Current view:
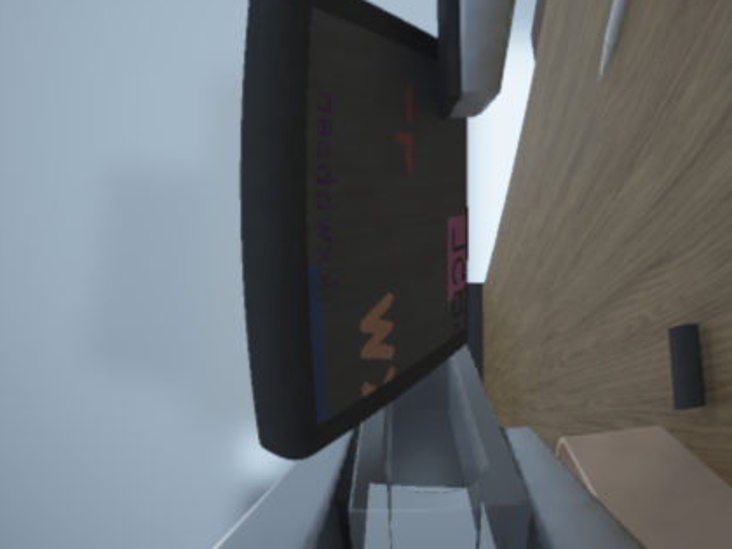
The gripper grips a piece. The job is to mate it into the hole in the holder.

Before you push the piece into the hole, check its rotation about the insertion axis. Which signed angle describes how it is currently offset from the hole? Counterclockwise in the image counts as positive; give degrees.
-30.9°

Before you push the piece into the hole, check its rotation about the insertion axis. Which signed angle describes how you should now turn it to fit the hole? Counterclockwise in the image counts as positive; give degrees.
+30.9°

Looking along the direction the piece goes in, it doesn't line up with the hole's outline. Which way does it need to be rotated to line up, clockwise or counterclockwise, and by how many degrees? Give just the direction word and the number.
counterclockwise 30.9

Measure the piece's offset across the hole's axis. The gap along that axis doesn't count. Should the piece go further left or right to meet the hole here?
right

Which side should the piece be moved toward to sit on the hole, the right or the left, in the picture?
right

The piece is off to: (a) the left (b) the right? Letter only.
a

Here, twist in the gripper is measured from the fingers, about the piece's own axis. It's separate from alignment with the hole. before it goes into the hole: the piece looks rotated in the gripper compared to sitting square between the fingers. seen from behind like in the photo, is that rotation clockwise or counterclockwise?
clockwise

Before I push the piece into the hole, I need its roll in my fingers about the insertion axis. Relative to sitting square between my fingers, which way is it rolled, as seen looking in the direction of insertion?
Clockwise

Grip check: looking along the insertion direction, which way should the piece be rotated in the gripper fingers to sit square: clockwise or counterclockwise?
Counterclockwise

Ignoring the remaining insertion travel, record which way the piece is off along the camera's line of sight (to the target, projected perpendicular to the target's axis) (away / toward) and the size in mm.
Toward, 11.4 mm

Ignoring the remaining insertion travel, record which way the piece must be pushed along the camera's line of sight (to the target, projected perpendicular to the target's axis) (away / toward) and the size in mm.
Away, 11.4 mm

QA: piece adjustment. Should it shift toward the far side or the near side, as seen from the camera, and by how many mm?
Far side, 11.4 mm
